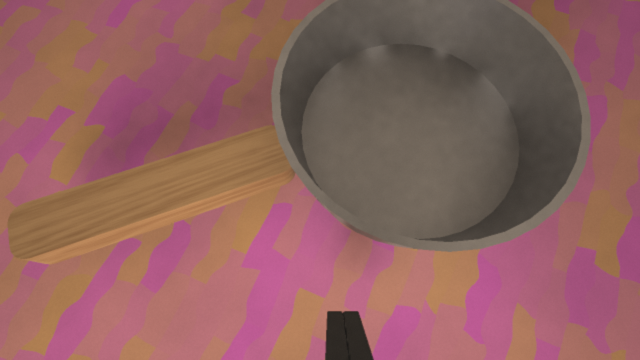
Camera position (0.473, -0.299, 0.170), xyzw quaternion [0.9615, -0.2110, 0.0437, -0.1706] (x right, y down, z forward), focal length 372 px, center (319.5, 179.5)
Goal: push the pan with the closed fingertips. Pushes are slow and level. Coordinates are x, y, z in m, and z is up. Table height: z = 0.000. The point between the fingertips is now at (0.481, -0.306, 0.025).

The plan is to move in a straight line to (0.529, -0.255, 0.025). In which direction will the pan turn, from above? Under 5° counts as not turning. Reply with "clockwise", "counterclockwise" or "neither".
neither

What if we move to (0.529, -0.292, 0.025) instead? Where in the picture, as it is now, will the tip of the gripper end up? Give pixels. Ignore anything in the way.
(436, 238)

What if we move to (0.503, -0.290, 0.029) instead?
(376, 258)

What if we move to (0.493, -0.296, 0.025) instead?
(357, 286)
